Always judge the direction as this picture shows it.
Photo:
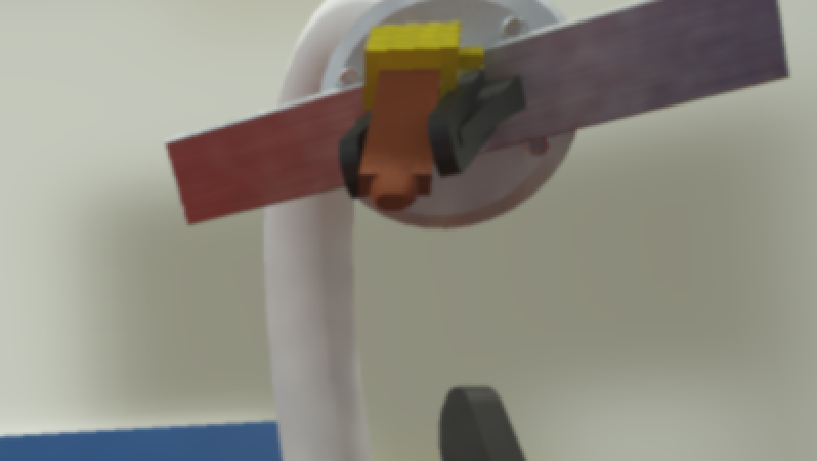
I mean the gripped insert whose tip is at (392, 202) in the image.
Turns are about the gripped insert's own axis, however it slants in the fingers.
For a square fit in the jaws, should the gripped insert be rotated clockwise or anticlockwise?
Anticlockwise
